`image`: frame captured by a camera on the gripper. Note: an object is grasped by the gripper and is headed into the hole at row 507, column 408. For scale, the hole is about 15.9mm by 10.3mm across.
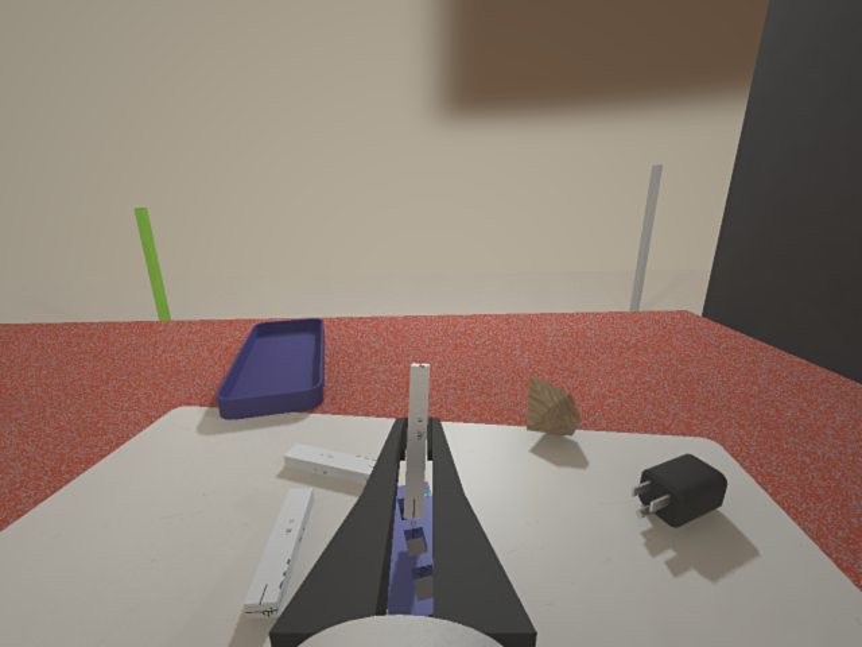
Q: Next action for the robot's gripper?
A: Swing the object's upper end 4.1 degrees left and 20.5 degrees towards the camera, pivoting on its tip. Twist it 13.0 degrees counterclockwise, as seen from its upper end. Move the object 0.003 m left and 0.019 m away from the camera. Then guide it straight in.
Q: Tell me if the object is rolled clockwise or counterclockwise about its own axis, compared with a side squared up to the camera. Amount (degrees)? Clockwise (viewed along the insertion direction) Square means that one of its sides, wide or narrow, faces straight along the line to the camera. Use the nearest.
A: 0.9 degrees clockwise
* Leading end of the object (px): [413, 512]
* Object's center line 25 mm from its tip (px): [416, 462]
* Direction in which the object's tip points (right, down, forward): [-0.04, 1.00, -0.06]
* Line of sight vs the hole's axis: 46.1 degrees
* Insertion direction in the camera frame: [0.00, 0.95, 0.30]
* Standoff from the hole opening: 0.015 m
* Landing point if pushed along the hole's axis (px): [414, 535]
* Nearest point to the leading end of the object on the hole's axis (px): [407, 486]
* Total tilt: 20.9 degrees
